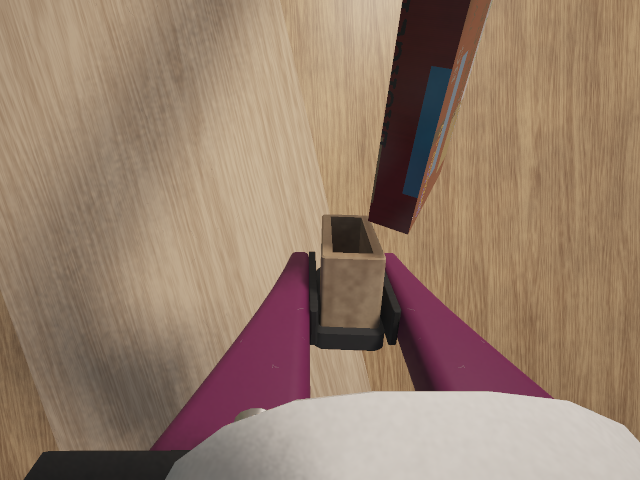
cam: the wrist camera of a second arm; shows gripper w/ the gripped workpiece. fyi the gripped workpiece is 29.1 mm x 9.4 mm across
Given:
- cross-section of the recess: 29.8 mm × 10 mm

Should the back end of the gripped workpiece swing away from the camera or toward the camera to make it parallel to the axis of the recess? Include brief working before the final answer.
If it were straight, the gripped workpiece would be seen about 77° from end-on
It's seen about 56° from end-on
Its back end leans 77 - 56 = 21° toward the camera, so its tip points away from the camera
Answer: away

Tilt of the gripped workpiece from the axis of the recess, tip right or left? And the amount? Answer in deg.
left, 4 deg

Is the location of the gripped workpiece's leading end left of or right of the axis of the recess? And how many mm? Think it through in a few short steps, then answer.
Tip at (407, 195), recess at (349, 232)
Gap along the axis ≈ 13.0 mm
Pushed straight in, it lands at (401, 243)
Its miss has a component of 53.1 px right
Scale that way ≈ 3.7 px/mm
Offset = 53.1 / 3.7 = 14.4 mm
Answer: right, 14.4 mm

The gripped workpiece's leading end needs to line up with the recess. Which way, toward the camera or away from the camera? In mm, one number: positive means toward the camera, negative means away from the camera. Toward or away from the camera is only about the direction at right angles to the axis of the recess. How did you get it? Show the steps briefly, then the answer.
Tip at (407, 195), recess at (349, 232)
Gap along the axis ≈ 13.0 mm
Pushed straight in, it lands at (401, 243)
Its miss has a component of 6.5 px toward the camera
Scale that way ≈ 1.26 px/mm
Offset = 6.5 / 1.26 = 5.2 mm
Answer: -5.2

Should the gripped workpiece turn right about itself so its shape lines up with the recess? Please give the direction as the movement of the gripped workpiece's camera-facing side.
yes

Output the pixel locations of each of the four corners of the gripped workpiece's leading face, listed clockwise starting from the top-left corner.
(406, 164), (440, 173), (407, 235), (367, 221)

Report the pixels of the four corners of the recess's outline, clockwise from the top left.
(330, 216), (361, 217), (373, 253), (332, 252)

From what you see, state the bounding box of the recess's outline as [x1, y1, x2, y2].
[330, 216, 373, 253]

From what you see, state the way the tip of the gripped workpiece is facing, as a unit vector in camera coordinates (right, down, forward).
[-0.01, 0.74, 0.67]
